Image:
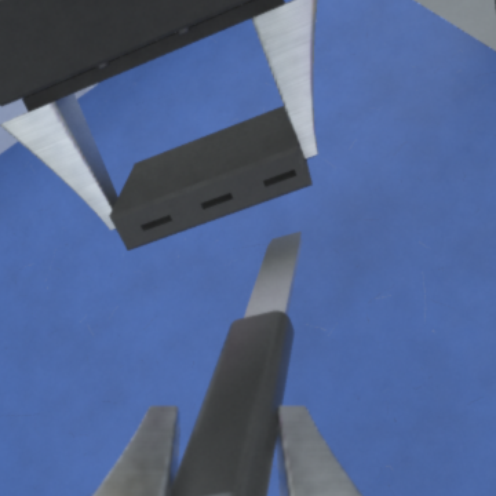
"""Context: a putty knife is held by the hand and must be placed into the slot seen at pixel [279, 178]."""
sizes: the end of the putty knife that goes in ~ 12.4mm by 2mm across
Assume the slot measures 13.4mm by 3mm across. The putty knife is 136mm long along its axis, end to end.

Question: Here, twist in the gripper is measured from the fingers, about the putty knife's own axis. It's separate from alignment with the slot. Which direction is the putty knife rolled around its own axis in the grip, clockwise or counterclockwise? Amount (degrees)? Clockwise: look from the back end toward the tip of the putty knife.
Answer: Counterclockwise, 20°
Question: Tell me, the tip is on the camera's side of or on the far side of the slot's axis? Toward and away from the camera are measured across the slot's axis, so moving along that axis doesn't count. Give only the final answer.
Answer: Far side
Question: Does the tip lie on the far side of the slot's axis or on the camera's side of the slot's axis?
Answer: Far side
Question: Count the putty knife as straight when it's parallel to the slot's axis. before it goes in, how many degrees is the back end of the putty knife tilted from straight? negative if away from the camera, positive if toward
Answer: +6°
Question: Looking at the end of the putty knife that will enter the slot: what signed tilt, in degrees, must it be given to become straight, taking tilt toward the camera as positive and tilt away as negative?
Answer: 6°
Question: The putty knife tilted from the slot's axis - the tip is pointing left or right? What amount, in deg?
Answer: Right, 8°
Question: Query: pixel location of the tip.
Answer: (286, 236)
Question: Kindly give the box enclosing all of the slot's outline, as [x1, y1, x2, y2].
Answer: [262, 169, 297, 187]
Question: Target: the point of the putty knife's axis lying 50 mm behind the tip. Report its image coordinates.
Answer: (270, 297)
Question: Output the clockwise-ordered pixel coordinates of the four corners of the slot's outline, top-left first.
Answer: (262, 180), (294, 169), (297, 175), (265, 187)
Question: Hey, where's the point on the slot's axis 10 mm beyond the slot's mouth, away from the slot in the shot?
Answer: (280, 187)
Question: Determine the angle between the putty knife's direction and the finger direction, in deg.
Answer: 12°
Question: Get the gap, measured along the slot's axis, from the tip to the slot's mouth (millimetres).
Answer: 26.7 mm
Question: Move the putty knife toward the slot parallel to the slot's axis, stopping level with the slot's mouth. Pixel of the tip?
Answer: (283, 206)
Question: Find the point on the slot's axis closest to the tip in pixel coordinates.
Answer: (282, 205)
